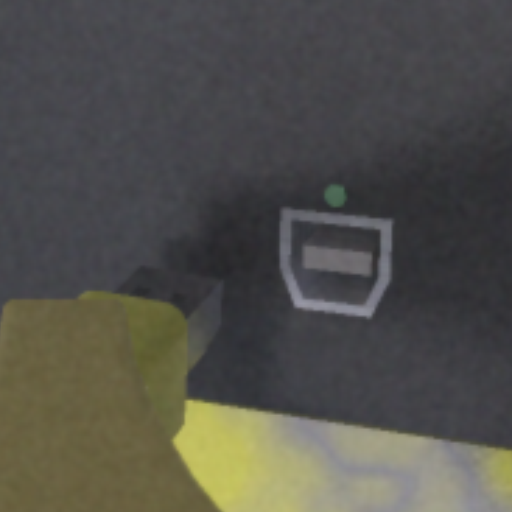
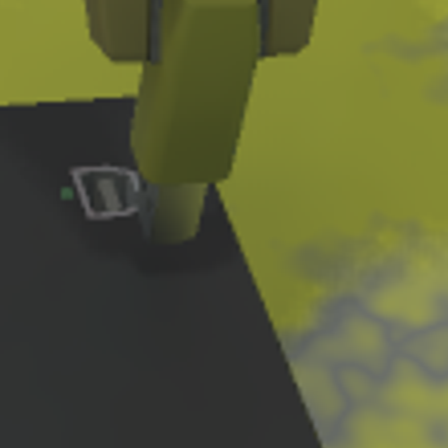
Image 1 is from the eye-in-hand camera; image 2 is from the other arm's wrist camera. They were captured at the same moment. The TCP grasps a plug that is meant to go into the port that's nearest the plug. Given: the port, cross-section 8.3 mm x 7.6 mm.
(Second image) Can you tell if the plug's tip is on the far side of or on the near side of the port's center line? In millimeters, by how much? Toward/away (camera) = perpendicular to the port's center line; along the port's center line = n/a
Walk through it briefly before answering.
The second image: leading end at (165, 224), port at (110, 191)
The first image: leading end at (180, 307), port at (334, 263)
Let g be the gap along the axis, d the offset away from the second image's camera, and s the offset to the right in the second image
s ≈ 8.7 mm
In the second image it looks -3.0 mm out along the axis: 0.74 g + 0.67 d - 0.01 s = -3.0
In the first image it looks -8.6 mm across the axis (right is positive): 0.98 d + 0.18 s = -8.6
Solving: g = 5.5 mm, d = -10.4 mm
Final answer: Near side, 10.4 mm
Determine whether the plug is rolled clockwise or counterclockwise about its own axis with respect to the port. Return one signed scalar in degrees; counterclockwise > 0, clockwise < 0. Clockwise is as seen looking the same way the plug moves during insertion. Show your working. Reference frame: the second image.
Across its leading end, its midline runs from (141, 225) to (190, 223)
Matched to the port, that would run from (141, 226) to (190, 222)
So it's rolled about 2° clockwise
Final answer: -2
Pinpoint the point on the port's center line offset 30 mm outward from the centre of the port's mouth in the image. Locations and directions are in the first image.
(224, 403)
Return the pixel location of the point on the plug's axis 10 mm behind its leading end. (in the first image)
(140, 351)
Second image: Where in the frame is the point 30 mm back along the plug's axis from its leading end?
(202, 50)
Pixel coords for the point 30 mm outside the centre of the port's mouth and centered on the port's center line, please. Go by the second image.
(139, 21)
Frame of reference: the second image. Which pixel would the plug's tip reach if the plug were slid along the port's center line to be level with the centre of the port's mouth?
(160, 252)
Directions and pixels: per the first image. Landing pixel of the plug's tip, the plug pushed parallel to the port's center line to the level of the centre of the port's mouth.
(201, 286)
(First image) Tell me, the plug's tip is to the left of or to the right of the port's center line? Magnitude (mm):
Left, 12.7 mm
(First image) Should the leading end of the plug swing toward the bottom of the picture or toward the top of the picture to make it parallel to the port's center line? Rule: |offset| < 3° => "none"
none
